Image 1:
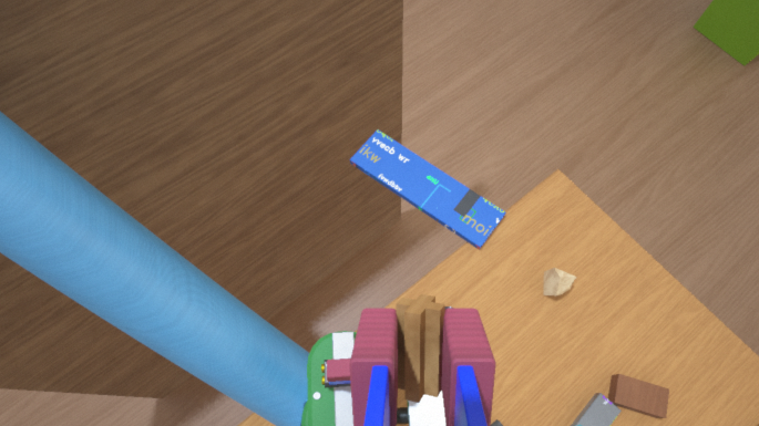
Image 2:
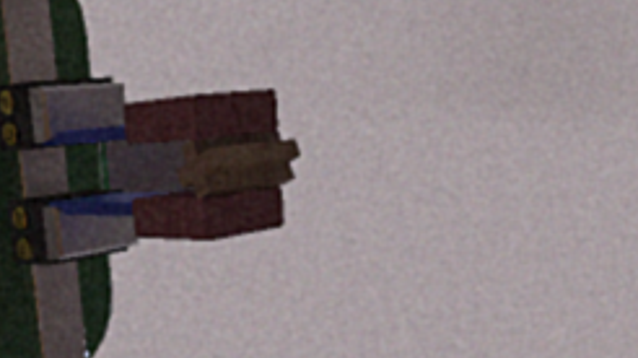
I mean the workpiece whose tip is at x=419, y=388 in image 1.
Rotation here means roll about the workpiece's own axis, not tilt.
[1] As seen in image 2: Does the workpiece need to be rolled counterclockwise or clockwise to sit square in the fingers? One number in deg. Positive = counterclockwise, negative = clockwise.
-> -21

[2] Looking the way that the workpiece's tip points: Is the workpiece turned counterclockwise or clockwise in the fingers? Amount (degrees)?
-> Clockwise, 21°

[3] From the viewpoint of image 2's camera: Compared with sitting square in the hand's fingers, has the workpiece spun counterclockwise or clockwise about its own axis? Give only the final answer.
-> Counterclockwise

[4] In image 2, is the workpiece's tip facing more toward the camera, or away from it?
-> Toward
